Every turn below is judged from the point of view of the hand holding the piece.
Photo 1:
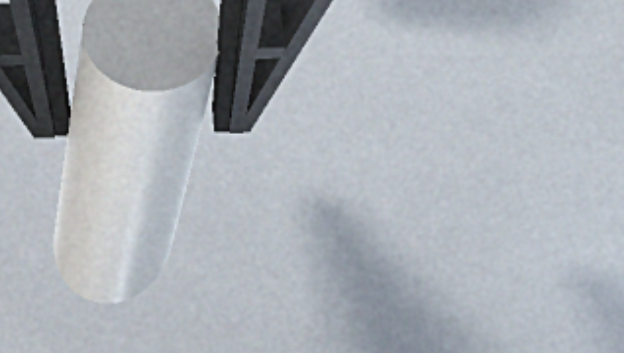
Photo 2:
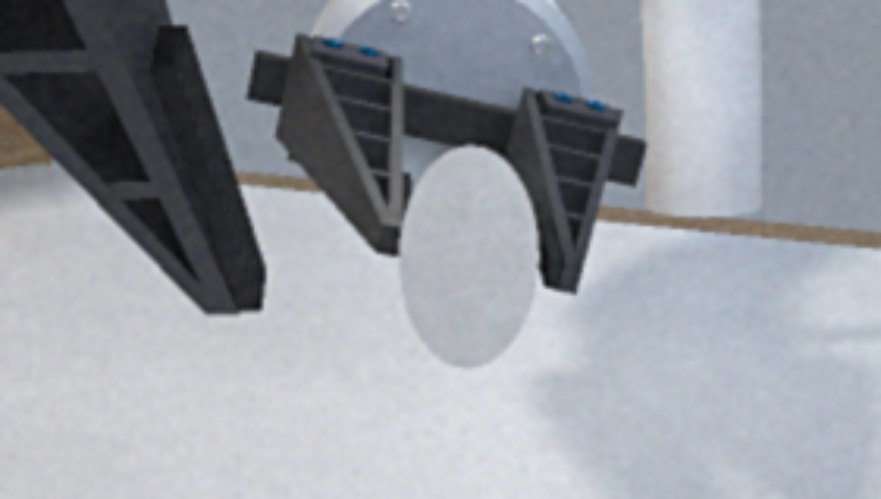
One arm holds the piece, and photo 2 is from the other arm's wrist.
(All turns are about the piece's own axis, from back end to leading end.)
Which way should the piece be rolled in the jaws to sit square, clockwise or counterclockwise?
Counterclockwise
